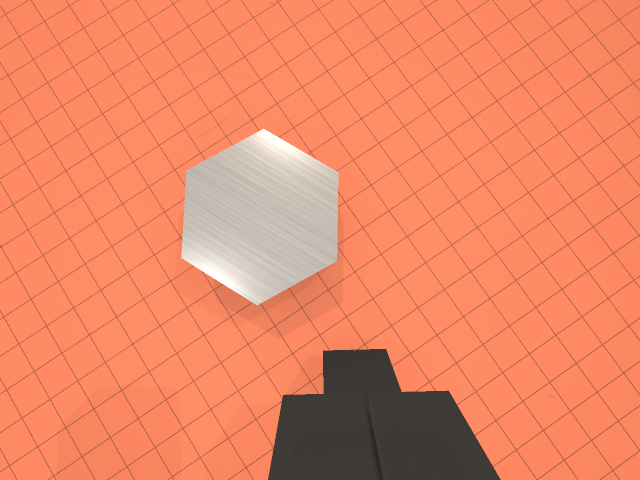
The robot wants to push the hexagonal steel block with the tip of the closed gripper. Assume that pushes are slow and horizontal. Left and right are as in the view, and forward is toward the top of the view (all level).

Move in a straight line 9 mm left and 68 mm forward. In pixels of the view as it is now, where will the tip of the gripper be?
(329, 200)

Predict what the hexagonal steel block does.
It slides, and turns counterclockwise by about 45° (seen from above).
